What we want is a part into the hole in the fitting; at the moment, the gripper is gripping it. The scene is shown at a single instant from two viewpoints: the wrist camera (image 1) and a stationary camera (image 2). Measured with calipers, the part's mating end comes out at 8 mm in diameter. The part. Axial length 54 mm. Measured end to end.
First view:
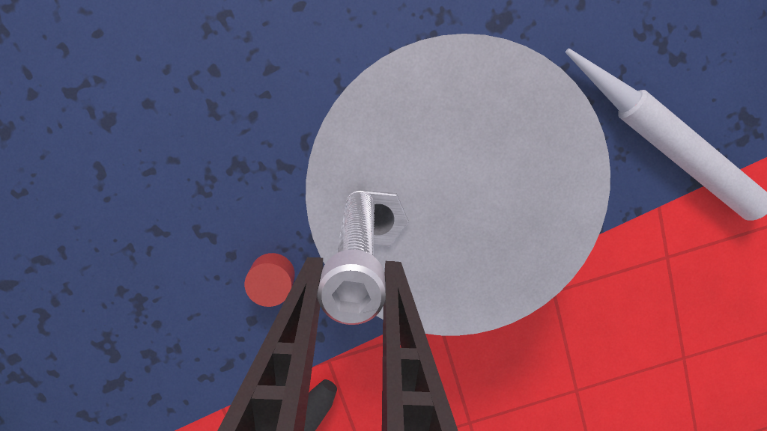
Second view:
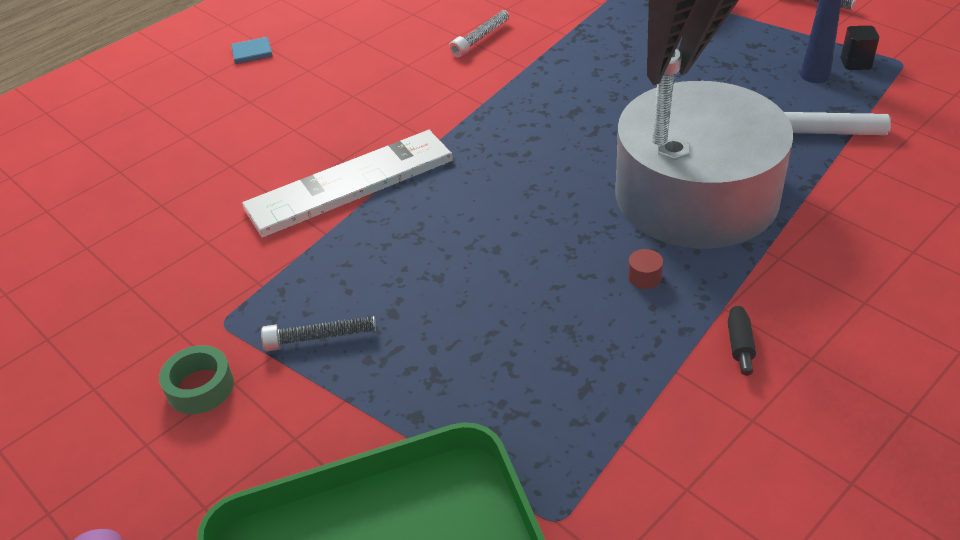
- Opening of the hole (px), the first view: (378, 219)
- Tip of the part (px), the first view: (359, 203)
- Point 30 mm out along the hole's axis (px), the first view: (385, 252)
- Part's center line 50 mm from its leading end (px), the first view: (352, 285)
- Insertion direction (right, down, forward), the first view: [-0.06, -0.25, 0.97]
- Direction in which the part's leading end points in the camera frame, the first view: [-0.01, -0.33, 0.94]
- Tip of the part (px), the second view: (659, 140)
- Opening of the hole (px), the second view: (674, 146)
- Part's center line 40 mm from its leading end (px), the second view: (665, 78)
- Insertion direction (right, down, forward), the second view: [0.06, 0.72, 0.70]
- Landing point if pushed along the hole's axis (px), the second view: (659, 144)
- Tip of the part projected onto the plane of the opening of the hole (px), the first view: (359, 201)

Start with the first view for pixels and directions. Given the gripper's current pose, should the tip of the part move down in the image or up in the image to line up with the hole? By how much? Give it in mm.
Down, 5 mm

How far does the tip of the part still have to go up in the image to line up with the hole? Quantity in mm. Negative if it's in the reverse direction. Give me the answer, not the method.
-5

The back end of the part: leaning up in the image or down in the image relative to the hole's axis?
Down

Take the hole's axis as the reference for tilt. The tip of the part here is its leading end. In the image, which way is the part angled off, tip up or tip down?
Tip up

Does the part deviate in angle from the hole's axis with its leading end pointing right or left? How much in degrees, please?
Right, 3°

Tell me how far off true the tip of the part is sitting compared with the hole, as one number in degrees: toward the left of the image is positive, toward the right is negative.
-3°

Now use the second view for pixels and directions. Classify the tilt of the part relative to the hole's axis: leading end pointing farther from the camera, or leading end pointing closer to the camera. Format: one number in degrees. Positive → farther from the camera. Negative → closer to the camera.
6

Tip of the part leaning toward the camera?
No
